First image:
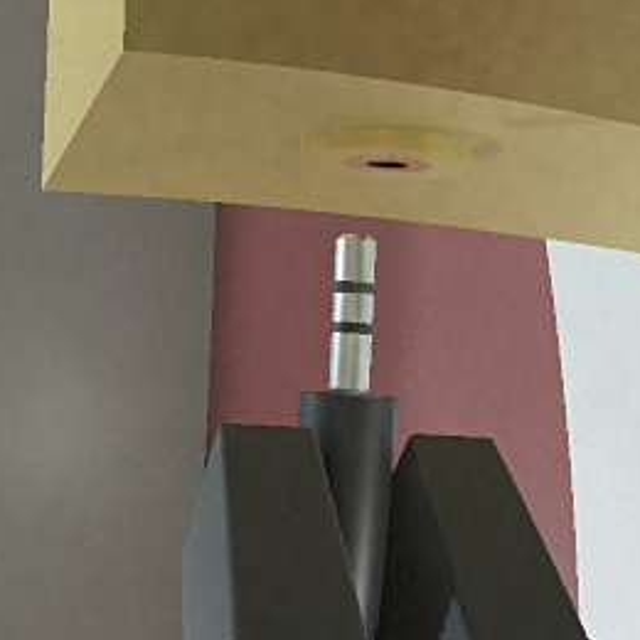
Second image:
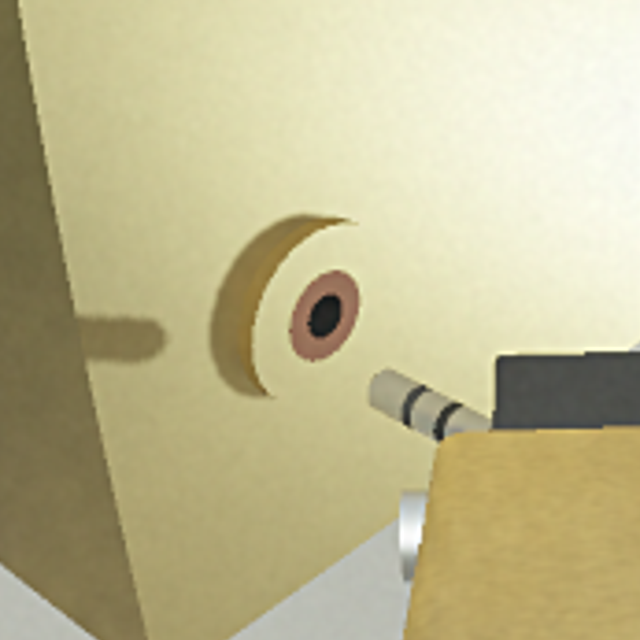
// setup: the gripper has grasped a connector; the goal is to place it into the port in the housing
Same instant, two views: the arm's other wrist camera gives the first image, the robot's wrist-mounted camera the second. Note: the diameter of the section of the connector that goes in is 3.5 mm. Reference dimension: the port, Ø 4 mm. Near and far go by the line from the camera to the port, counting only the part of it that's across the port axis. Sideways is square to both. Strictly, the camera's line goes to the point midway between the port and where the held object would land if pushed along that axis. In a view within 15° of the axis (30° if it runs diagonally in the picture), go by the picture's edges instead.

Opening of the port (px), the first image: (386, 164)
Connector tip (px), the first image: (355, 235)
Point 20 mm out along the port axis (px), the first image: (378, 385)
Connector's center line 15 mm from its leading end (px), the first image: (347, 405)
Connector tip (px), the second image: (378, 386)
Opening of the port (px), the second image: (325, 316)
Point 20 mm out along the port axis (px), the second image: (511, 407)
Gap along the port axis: 6.9 mm
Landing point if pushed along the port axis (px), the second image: (318, 355)
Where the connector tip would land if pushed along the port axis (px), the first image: (357, 158)
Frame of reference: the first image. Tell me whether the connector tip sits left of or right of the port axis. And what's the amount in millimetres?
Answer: 2.6 mm left
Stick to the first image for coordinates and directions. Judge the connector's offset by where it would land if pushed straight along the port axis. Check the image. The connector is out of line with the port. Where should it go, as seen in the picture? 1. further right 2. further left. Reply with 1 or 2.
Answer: 1
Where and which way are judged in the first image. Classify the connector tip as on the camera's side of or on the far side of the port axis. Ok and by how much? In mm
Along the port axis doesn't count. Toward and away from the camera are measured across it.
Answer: 2.3 mm to the camera's side
